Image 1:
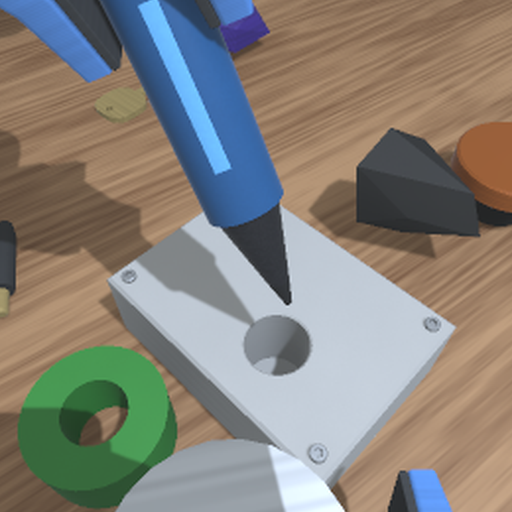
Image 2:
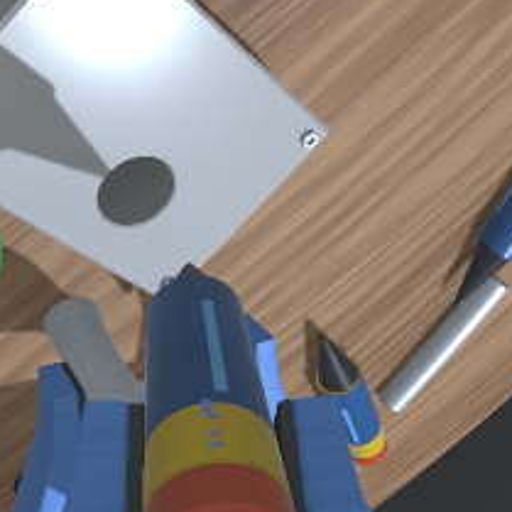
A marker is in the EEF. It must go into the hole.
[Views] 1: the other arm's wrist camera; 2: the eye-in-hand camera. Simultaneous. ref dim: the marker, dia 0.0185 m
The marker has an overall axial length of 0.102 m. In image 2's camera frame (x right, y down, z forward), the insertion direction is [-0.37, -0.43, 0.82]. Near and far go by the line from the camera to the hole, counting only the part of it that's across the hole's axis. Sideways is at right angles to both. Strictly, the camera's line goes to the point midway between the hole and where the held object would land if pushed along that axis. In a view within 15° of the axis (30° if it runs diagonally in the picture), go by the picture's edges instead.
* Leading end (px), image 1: (288, 302)
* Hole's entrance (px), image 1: (277, 342)
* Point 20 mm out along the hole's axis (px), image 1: (279, 307)
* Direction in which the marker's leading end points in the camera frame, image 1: [0.36, 0.80, 0.47]
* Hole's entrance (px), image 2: (136, 192)
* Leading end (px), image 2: (188, 266)
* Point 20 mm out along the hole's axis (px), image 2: (169, 241)
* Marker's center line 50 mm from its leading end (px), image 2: (200, 369)
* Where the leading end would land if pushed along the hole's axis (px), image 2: (144, 200)
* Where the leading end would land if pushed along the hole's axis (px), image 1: (284, 351)

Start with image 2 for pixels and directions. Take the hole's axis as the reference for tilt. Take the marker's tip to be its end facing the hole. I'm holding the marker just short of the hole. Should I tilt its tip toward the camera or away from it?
Toward the camera.

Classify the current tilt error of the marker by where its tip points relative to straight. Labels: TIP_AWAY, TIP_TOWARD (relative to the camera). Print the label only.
TIP_AWAY

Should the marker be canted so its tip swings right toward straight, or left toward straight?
Left

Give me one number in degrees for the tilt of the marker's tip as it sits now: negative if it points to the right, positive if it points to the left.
-9°

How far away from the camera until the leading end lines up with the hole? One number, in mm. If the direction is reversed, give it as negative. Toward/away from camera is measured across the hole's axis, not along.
-3.5

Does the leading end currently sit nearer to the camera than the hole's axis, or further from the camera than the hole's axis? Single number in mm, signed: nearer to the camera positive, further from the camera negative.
-3.5

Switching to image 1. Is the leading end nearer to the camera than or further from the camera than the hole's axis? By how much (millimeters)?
Nearer, 2.6 mm

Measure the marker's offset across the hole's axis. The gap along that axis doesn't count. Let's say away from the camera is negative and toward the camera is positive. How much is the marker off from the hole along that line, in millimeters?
+2.6 mm
